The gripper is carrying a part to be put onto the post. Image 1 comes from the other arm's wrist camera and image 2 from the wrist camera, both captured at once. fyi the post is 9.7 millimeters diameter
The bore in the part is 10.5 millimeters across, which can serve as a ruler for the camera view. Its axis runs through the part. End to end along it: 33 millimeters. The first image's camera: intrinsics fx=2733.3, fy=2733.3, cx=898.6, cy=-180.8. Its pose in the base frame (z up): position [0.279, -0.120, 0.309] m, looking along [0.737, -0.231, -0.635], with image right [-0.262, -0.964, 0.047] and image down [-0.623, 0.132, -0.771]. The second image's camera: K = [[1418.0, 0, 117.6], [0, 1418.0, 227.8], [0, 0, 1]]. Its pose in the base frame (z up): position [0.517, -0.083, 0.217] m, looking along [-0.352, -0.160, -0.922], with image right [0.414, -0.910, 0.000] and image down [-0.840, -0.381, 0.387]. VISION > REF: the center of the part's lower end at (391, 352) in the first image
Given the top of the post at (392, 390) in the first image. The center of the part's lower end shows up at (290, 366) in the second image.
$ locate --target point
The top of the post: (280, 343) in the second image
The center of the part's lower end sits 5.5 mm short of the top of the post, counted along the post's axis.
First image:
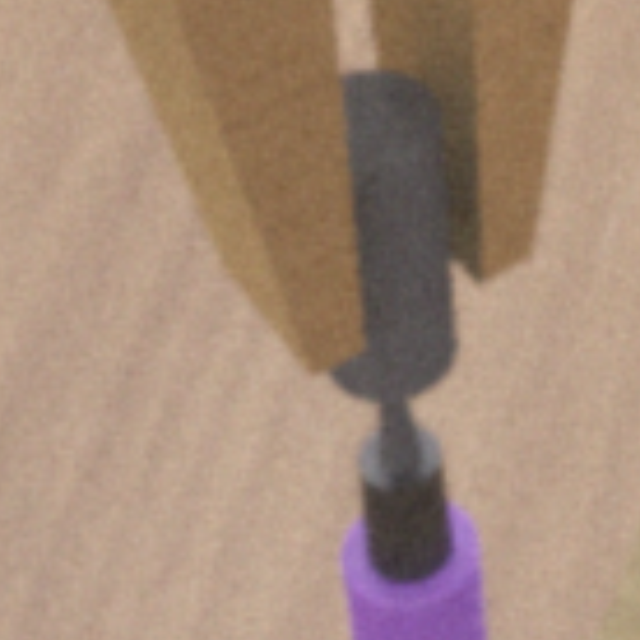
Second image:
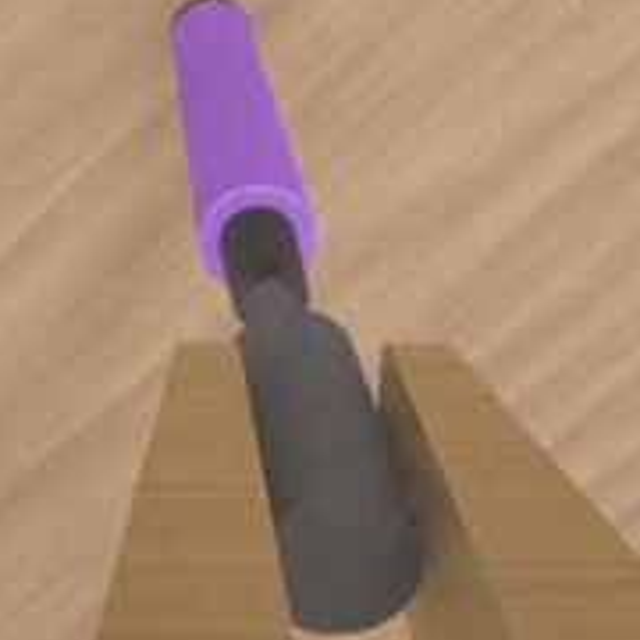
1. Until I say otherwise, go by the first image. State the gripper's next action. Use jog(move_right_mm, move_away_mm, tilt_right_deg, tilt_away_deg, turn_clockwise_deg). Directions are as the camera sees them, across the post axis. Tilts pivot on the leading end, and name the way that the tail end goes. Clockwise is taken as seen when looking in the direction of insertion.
jog(-0.3, -0.3, 0, 0, 0)
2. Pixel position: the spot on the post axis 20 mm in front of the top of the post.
(378, 258)
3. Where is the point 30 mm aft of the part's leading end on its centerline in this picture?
(370, 144)
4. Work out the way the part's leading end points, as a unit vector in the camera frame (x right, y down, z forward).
[-0.05, 0.77, 0.63]
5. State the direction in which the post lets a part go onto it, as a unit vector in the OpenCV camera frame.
[-0.05, 0.77, 0.63]
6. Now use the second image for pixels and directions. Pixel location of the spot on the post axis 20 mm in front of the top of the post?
(304, 443)
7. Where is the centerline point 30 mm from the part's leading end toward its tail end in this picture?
(334, 542)
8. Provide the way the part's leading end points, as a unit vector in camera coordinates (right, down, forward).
[-0.01, -0.39, 0.92]
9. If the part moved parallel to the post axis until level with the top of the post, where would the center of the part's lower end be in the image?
(284, 341)
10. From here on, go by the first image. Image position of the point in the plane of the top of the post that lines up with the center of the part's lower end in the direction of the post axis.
(394, 387)
